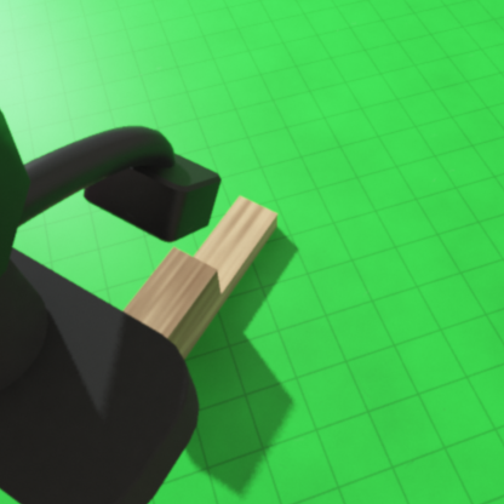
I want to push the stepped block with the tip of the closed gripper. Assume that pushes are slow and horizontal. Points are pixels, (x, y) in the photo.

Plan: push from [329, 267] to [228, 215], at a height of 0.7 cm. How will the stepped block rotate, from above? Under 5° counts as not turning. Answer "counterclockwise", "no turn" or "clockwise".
counterclockwise
